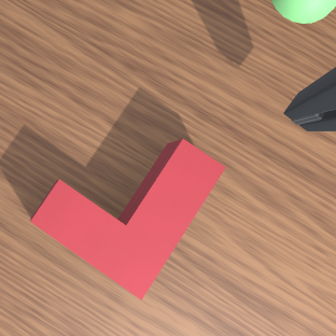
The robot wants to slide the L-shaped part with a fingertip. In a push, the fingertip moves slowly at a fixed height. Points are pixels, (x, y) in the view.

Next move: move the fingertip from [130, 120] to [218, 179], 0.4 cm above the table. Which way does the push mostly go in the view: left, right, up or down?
right

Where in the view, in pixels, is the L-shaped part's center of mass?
[128, 217]

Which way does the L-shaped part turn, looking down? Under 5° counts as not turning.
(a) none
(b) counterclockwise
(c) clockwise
c
